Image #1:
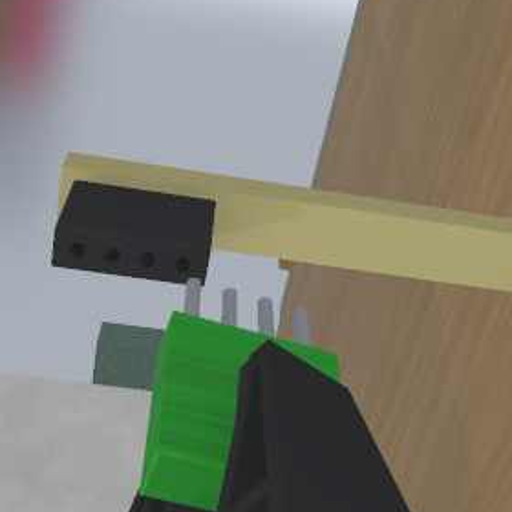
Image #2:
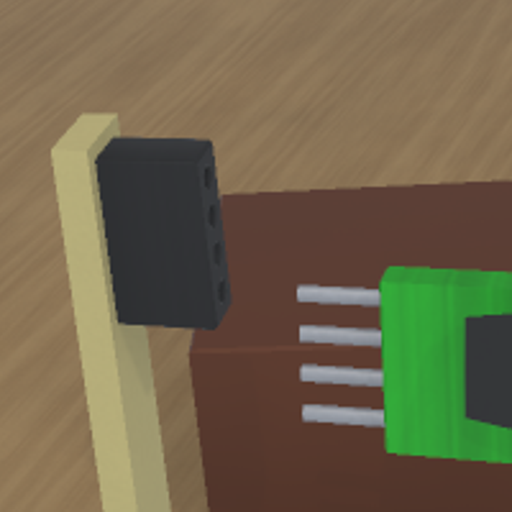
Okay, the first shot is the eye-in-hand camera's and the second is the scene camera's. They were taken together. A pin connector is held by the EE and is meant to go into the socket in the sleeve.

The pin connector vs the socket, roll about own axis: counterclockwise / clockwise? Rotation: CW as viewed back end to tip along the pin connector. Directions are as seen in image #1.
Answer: Clockwise
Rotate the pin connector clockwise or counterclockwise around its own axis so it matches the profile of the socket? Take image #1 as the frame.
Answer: Counterclockwise
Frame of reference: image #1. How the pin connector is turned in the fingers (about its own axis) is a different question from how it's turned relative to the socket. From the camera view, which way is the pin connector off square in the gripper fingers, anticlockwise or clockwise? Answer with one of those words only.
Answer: anticlockwise
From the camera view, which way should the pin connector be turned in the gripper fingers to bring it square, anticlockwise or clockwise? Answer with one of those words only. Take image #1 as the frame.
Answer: clockwise
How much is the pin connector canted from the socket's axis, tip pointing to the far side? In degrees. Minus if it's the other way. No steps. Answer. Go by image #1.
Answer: 2.3
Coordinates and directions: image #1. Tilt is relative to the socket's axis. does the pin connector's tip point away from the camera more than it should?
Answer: yes
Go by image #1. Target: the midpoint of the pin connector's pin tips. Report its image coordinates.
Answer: [247, 298]
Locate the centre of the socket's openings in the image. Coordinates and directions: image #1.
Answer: [130, 258]
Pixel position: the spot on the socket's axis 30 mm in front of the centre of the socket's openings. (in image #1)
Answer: [91, 420]
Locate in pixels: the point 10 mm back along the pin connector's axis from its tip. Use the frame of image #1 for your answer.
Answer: [248, 347]
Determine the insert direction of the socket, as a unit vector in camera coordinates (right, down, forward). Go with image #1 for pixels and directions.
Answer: [-0.03, -0.38, 0.93]
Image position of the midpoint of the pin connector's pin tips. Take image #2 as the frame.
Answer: [301, 352]
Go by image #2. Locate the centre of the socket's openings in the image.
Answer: [215, 234]
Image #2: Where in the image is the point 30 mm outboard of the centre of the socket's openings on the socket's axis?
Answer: [463, 246]
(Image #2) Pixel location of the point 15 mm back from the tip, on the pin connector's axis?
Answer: [424, 361]
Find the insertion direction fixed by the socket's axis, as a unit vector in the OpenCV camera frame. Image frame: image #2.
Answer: [-0.92, 0.03, 0.38]
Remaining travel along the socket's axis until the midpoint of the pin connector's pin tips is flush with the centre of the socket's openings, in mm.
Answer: 8.5 mm
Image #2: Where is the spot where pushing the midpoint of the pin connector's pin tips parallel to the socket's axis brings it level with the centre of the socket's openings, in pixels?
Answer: [235, 348]
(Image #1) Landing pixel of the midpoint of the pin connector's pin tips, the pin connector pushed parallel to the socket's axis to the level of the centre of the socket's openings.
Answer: [248, 260]
